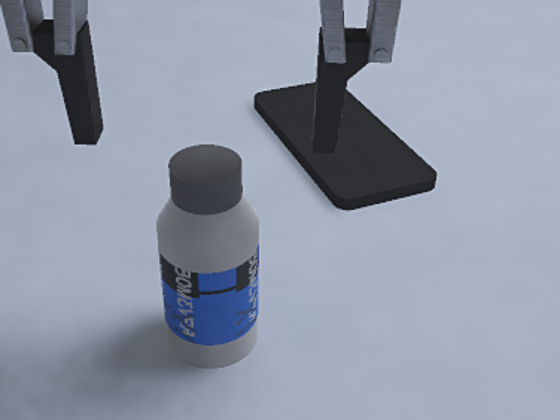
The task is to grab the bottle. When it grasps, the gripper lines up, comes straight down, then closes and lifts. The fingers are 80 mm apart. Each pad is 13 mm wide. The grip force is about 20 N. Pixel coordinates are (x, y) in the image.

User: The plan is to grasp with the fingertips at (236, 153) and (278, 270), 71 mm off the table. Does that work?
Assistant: No
